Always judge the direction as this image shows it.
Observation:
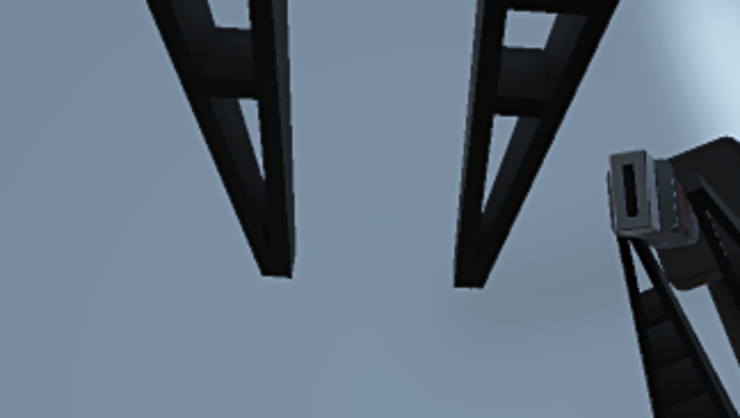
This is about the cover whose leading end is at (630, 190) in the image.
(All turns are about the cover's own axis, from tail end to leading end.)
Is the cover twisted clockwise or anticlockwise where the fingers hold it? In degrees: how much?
17° clockwise
